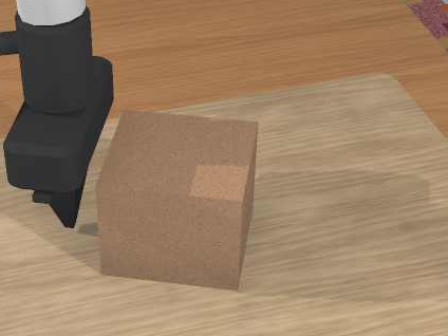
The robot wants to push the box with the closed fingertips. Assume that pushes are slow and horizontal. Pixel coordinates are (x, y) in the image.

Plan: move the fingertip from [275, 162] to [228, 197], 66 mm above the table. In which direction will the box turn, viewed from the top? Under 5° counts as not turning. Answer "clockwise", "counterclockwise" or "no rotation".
clockwise
